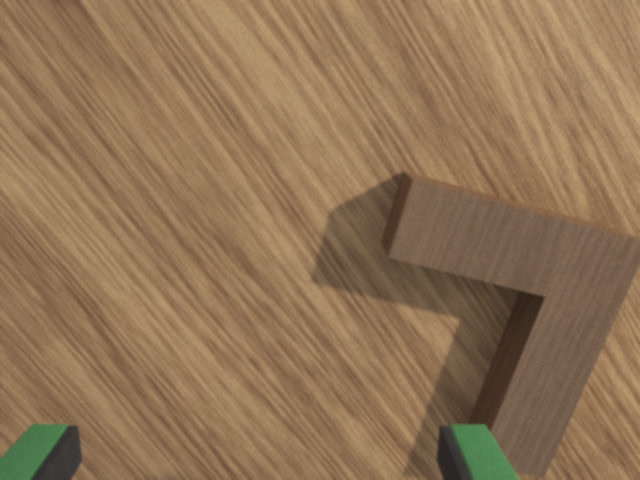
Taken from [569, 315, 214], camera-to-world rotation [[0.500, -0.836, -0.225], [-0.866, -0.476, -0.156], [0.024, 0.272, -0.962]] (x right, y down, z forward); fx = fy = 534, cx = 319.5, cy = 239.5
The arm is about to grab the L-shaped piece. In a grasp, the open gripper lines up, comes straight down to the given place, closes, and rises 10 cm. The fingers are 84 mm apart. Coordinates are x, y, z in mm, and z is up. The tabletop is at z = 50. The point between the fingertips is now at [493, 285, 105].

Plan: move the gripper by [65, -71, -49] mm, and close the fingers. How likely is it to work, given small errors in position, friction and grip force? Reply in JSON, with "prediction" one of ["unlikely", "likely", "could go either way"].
{"prediction": "likely"}

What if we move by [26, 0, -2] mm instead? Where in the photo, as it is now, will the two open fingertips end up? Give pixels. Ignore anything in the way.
[130, 351] and [496, 352]

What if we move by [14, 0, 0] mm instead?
[105, 397] and [469, 398]

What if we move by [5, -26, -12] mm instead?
[200, 439] and [518, 439]

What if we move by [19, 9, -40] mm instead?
[133, 297] and [416, 299]

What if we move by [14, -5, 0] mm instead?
[123, 406] and [485, 407]
